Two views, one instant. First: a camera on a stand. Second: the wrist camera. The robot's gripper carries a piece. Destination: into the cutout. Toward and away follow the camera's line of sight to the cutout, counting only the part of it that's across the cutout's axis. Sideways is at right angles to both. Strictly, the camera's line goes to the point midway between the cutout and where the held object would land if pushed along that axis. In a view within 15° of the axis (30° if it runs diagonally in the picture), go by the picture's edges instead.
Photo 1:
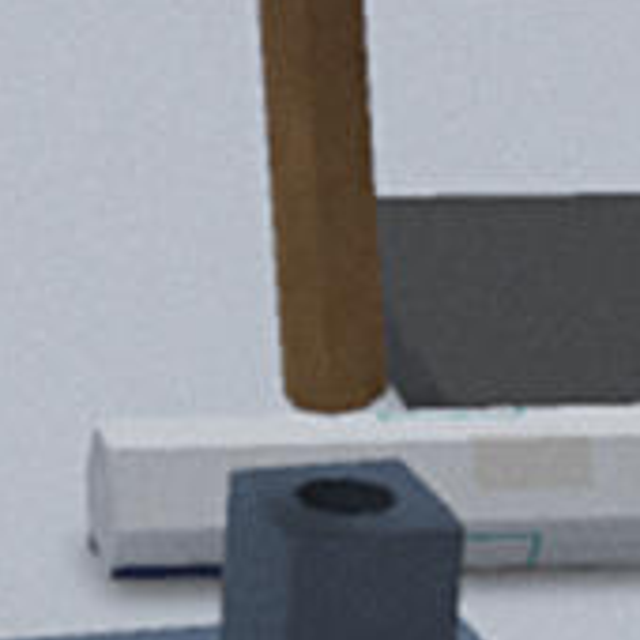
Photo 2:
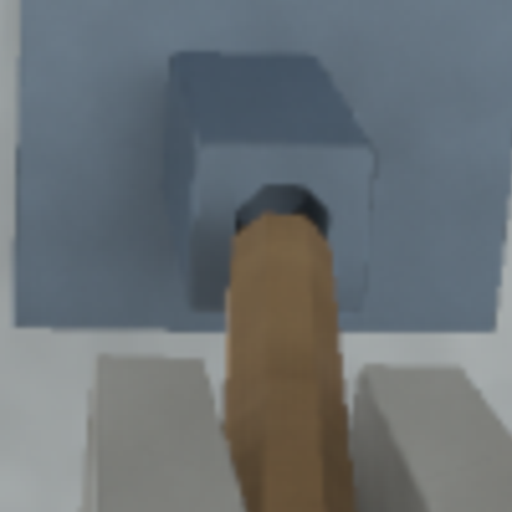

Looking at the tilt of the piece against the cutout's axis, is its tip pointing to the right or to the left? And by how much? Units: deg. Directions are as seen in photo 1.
Right, 7°
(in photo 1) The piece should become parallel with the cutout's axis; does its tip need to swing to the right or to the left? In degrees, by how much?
Left, 7°
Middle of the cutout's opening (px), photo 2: (281, 230)
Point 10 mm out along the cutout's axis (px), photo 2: (296, 266)
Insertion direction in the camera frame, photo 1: [-0.02, 0.94, 0.34]
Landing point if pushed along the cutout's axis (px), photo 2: (267, 224)
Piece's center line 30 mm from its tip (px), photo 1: (316, 92)
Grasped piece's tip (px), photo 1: (335, 398)
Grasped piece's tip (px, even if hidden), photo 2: (280, 258)
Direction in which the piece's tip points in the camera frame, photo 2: [0.09, -0.21, 0.97]
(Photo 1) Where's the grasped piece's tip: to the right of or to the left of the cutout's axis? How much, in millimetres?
Left, 2 mm
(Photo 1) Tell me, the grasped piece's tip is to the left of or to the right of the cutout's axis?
Left
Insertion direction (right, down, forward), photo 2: [-0.04, -0.21, 0.98]
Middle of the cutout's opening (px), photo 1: (346, 496)
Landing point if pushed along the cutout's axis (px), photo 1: (328, 494)
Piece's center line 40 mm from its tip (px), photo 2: (284, 452)
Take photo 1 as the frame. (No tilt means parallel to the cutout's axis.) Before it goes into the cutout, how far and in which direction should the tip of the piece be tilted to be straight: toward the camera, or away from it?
2° toward the camera
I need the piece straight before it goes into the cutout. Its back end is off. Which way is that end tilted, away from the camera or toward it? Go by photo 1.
Toward the camera.
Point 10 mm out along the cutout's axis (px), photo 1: (352, 395)
